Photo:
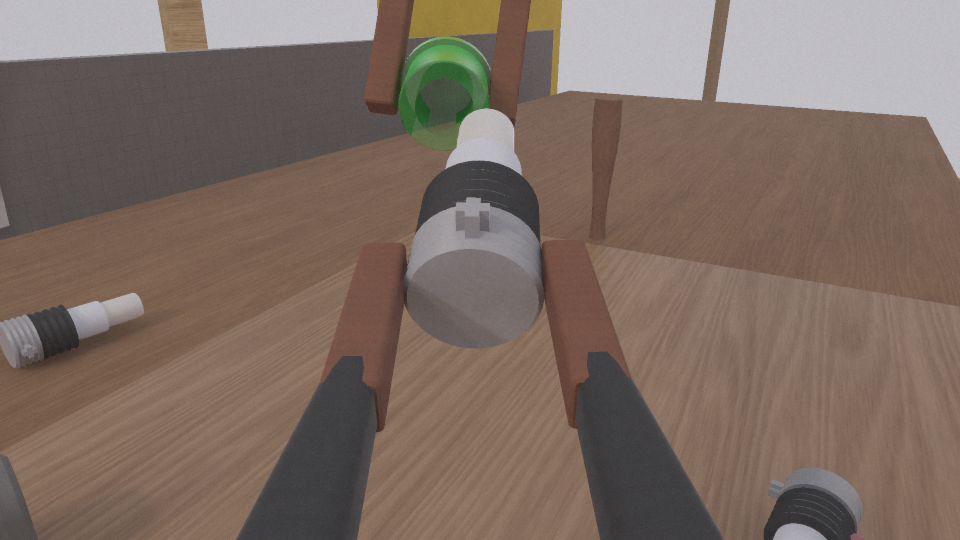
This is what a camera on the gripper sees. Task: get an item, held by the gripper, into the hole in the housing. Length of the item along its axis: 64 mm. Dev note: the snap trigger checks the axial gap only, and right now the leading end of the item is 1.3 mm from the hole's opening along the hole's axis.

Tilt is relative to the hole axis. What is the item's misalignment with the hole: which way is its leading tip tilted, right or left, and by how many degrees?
Right, 3 degrees
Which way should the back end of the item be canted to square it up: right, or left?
It should be canted right.
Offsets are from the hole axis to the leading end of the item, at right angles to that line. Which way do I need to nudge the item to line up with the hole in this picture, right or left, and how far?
Left, 10.7 mm
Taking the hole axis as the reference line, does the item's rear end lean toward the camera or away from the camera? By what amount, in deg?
away, 9°
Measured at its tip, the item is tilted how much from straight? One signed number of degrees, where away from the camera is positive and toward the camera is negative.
-9°
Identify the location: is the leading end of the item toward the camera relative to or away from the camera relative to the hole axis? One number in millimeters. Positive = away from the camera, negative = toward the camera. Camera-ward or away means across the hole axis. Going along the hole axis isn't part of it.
5.9
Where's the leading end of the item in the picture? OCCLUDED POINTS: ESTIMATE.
(486, 133)
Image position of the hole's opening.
(444, 107)
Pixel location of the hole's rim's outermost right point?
(473, 108)
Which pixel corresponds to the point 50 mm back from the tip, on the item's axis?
(476, 254)
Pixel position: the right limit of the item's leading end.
(513, 134)
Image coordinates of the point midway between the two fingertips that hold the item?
(473, 261)
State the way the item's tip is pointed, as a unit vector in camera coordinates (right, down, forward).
[0.05, -0.62, 0.78]
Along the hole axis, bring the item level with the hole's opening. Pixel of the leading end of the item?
(486, 132)
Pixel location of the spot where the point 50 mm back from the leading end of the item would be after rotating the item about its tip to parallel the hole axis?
(493, 217)
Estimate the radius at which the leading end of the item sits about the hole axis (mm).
12.2 mm
